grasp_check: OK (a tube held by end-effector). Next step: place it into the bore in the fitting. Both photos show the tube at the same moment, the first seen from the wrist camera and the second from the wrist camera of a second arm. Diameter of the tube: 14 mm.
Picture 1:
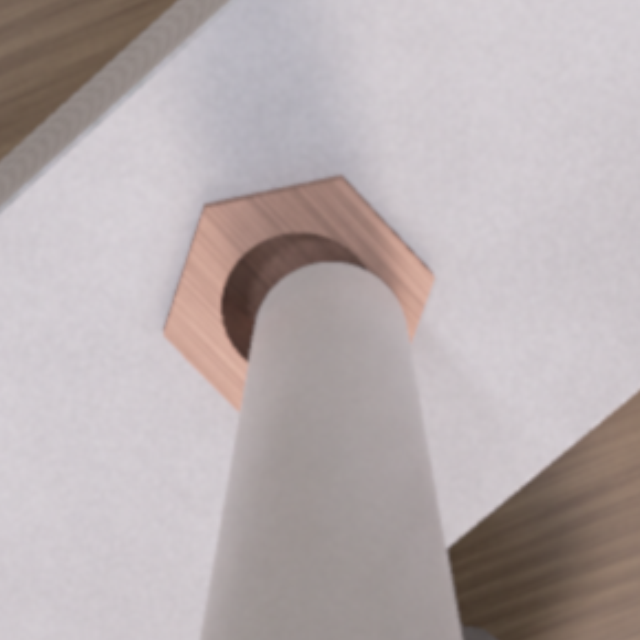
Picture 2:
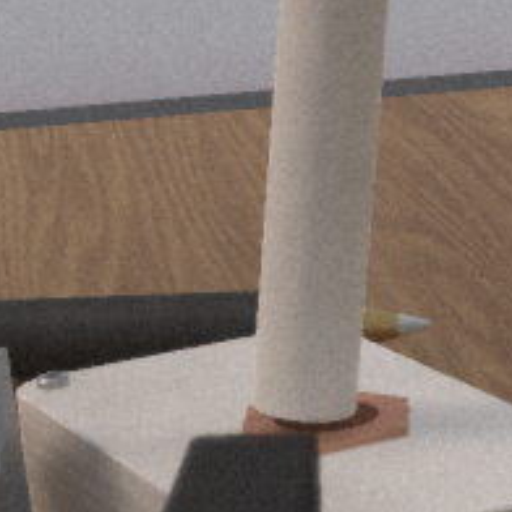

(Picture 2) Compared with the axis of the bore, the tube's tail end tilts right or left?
Right

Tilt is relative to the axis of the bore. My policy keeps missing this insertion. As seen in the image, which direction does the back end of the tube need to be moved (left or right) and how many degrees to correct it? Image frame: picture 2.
Left, 7.8 degrees

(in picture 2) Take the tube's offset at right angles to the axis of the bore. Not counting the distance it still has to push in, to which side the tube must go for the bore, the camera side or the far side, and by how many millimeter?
To the far side, 2.1 mm.

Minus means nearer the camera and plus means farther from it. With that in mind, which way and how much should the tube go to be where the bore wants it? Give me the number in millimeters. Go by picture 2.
+2.1 mm

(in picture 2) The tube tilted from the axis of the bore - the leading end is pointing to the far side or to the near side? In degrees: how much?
0.9° to the near side

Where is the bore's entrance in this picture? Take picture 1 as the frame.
(298, 307)

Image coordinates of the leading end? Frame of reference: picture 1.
(331, 337)

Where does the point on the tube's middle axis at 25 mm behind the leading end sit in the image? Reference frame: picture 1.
(331, 408)

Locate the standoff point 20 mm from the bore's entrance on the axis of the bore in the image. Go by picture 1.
(307, 387)

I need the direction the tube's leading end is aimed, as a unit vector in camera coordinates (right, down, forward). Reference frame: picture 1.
[0.00, -0.16, 0.99]

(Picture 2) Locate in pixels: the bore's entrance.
(326, 415)

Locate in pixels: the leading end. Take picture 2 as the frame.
(303, 406)

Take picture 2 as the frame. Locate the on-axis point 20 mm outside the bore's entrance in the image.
(317, 271)

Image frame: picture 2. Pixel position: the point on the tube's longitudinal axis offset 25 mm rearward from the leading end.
(317, 224)

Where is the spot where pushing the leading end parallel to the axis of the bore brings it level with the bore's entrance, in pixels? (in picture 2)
(304, 421)

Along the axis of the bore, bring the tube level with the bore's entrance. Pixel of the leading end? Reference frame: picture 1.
(329, 329)

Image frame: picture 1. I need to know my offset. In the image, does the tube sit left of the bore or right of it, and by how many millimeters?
Right of it, 2.6 mm

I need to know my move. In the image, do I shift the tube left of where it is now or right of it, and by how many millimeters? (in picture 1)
Left of it, 2.6 mm

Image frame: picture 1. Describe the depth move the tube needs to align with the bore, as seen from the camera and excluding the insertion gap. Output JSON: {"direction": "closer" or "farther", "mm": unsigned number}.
{"direction": "closer", "mm": 2.6}

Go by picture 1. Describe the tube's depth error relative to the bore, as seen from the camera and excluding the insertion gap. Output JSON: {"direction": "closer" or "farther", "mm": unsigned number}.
{"direction": "farther", "mm": 2.6}
